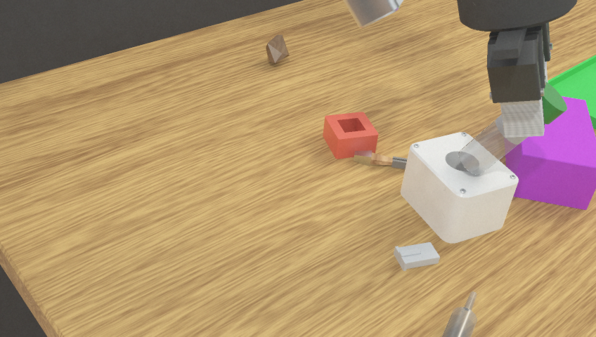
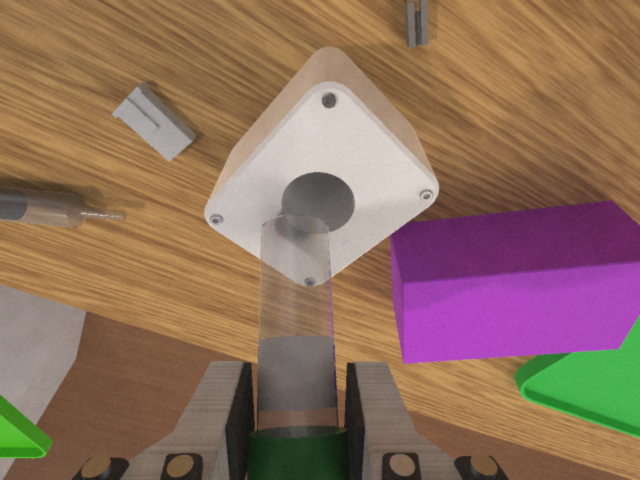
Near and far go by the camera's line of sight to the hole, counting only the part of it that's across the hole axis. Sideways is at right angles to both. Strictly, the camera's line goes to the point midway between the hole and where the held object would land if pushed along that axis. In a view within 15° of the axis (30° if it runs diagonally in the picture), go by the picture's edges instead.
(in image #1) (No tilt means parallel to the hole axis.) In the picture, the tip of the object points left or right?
left
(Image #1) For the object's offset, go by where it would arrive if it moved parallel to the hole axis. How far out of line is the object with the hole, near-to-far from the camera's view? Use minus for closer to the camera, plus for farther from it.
-7.6 mm
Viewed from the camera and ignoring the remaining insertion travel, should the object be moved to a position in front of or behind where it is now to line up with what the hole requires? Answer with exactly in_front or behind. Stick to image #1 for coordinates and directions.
behind
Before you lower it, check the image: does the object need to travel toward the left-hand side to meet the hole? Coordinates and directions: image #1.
Yes
